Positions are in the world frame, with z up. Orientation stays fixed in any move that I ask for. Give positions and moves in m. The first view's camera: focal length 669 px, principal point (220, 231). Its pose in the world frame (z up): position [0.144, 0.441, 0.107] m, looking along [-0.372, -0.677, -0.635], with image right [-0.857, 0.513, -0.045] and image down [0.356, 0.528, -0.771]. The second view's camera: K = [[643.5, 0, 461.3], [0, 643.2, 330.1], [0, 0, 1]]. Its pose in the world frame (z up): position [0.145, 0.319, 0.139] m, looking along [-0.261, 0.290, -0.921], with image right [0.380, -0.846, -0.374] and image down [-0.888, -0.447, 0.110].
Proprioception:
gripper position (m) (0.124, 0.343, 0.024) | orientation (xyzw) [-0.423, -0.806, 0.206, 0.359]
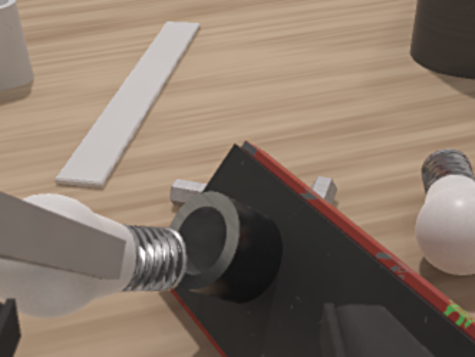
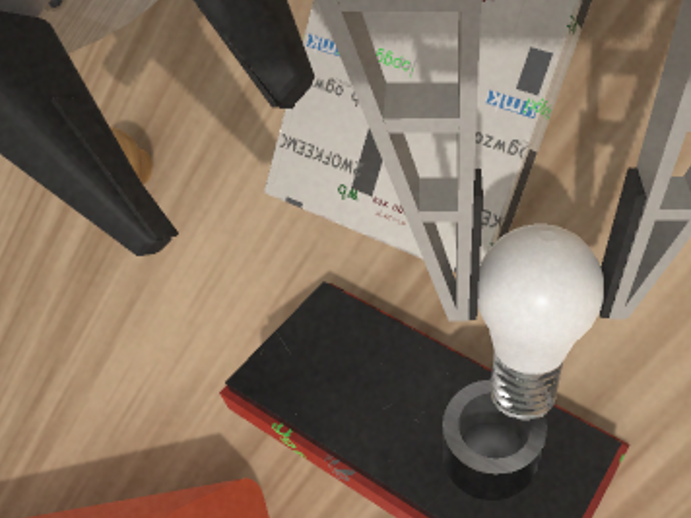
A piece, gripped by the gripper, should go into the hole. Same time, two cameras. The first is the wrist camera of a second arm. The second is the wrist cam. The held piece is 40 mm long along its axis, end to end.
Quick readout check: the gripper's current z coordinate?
0.024 m
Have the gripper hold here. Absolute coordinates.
(0.124, 0.343, 0.024)
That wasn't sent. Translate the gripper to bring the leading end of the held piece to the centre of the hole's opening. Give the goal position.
(0.117, 0.345, 0.027)
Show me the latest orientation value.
[-0.423, -0.806, 0.206, 0.359]
